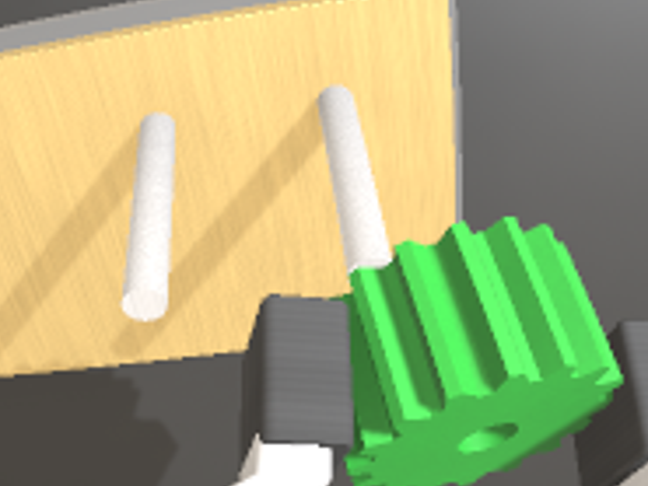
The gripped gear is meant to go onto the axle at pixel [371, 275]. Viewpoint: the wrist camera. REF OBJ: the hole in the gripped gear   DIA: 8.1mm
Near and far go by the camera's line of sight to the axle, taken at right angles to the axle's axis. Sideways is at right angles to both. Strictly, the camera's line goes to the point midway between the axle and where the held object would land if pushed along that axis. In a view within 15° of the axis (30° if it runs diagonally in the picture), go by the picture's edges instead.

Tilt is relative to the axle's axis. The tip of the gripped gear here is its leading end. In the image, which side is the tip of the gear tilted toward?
Left
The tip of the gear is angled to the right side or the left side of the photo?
It is angled to the left side.
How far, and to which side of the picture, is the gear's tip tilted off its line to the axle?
6° to the left
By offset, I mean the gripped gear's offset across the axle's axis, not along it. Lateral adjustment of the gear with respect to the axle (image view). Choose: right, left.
Left
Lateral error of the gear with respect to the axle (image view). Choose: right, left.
Right
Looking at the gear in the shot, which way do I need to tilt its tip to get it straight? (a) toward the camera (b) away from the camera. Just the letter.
b
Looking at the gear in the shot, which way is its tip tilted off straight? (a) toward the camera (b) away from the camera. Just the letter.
a
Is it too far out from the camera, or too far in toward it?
Too far in toward the camera, 17.0 mm.
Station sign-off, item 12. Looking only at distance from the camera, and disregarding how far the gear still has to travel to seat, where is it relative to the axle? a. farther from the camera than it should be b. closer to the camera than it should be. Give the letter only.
b
